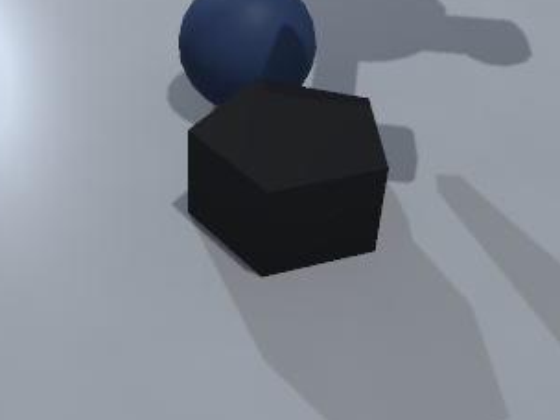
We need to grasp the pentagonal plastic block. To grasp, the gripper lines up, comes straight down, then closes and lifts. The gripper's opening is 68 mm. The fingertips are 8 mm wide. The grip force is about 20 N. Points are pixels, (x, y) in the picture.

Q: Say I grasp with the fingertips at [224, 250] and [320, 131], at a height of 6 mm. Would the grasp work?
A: Yes.
